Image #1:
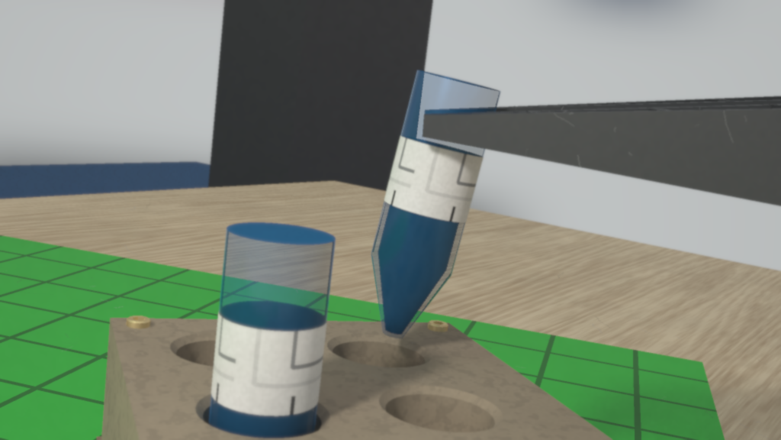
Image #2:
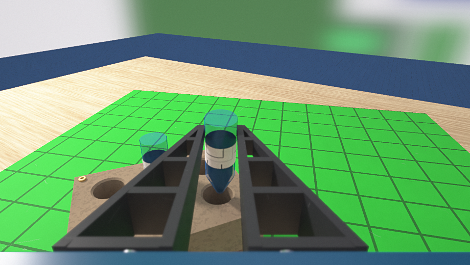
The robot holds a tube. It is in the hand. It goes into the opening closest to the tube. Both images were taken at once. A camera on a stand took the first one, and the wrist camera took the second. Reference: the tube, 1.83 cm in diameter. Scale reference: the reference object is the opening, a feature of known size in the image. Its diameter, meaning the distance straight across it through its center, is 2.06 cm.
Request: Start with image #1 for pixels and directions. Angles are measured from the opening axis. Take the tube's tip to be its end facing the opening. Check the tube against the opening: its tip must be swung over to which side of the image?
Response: Right

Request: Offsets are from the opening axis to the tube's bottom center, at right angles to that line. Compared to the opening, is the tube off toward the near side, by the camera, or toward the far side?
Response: Toward the far side, 1.5 mm.

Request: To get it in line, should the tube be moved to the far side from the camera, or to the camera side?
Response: To the camera side, 1.5 mm.

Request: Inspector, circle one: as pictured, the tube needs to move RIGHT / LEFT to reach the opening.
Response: Left
